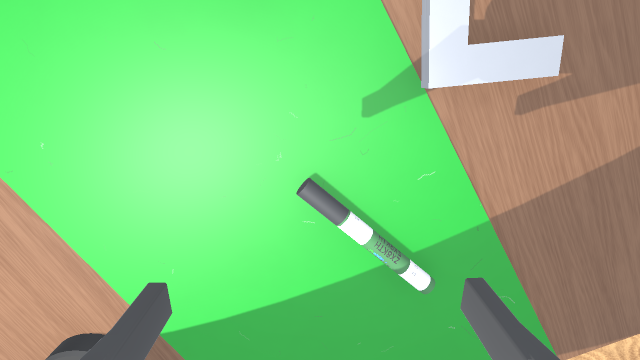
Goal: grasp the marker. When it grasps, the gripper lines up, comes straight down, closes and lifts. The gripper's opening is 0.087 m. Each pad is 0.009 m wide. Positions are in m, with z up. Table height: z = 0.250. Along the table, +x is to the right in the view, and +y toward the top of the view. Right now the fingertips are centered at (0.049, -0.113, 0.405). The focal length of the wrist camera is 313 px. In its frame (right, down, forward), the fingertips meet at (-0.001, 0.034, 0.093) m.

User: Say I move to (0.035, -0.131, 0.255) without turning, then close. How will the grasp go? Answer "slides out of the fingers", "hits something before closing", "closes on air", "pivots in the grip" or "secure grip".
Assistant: slides out of the fingers

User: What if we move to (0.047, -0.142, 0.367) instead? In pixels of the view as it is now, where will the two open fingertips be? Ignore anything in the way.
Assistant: (215, 293) and (410, 290)

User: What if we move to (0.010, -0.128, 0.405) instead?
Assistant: (52, 339) and (332, 335)

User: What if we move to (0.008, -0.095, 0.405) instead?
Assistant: (10, 243) and (326, 239)

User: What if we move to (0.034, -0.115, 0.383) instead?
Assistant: (158, 261) and (395, 258)

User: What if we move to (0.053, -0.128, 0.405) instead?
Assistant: (190, 337) and (467, 332)

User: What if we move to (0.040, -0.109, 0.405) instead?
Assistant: (137, 284) and (434, 280)

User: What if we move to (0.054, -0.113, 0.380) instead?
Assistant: (212, 252) and (444, 249)
